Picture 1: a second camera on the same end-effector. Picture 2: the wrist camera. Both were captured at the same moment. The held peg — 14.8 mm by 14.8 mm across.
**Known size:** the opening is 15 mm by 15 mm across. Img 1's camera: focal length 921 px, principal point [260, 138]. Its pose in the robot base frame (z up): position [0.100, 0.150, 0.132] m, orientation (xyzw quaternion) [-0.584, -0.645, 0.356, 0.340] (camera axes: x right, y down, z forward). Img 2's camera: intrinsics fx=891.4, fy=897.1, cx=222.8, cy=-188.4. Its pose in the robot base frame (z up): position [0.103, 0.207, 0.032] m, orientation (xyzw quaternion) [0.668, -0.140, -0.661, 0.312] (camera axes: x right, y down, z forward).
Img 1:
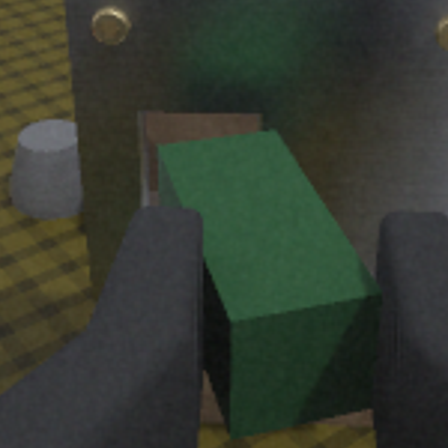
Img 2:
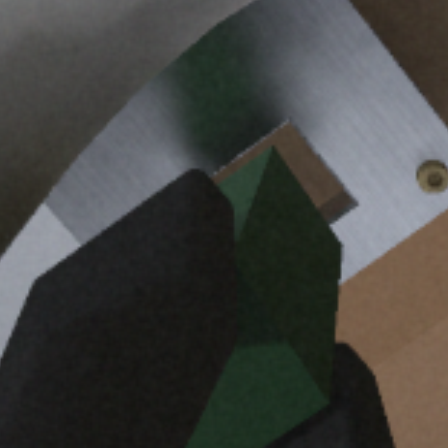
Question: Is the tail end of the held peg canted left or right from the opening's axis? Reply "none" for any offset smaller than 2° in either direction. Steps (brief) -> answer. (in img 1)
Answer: Leading end at [217, 189]
30 mm back along its center line: [295, 346]
If it were straight, that would be at [204, 362]
The difference has a component of 88.7 px right
At about 10.24 px/mm, that's 88.7 / 10.24 = 8.7 mm
Its tail end leans asin(8.7 / 30) = 17° that way, so its leading end points left
Answer: right
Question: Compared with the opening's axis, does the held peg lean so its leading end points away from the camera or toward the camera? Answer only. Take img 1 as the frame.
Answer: away
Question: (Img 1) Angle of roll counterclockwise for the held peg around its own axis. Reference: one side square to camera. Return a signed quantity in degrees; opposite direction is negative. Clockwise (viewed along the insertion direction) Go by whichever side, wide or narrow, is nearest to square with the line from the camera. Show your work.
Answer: Across its leading end, its midline runs from [159, 197] to [273, 180]
Square to the camera, that would run from [164, 215] to [270, 163]
So it's rolled about 22° clockwise
Answer: -22
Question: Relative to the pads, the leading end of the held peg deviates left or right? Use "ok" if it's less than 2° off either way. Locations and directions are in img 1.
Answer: left
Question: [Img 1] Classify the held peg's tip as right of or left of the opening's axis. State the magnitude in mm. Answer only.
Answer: 2.5 mm right
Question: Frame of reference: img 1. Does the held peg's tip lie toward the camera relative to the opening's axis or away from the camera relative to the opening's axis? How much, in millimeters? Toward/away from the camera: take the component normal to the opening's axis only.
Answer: 1.9 mm toward
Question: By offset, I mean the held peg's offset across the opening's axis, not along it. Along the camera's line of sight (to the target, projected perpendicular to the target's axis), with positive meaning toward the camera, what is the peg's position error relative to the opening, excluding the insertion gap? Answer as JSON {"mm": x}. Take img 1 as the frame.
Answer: {"mm": 1.9}
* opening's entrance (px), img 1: [200, 164]
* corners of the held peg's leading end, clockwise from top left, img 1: [156, 145], [275, 129], [272, 228], [161, 246]
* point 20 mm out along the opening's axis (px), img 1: [190, 258]
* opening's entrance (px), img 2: [278, 195]
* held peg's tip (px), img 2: [261, 227]
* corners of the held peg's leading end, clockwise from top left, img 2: [182, 209], [273, 144], [343, 245], [249, 310]
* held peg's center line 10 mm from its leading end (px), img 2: [250, 261]
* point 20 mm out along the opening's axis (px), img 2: [295, 297]
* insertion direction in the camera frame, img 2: [-0.04, -0.16, 0.99]
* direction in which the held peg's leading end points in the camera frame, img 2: [0.17, 0.06, 0.98]
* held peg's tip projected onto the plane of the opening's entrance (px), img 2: [256, 189]
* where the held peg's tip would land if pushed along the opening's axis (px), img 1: [219, 153]
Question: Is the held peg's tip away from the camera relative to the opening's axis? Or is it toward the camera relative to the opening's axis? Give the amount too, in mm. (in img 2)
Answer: 1.4 mm toward
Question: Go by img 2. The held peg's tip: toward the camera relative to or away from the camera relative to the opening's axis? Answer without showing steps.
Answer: toward
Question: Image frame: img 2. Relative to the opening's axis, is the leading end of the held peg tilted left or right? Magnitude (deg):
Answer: 10° right
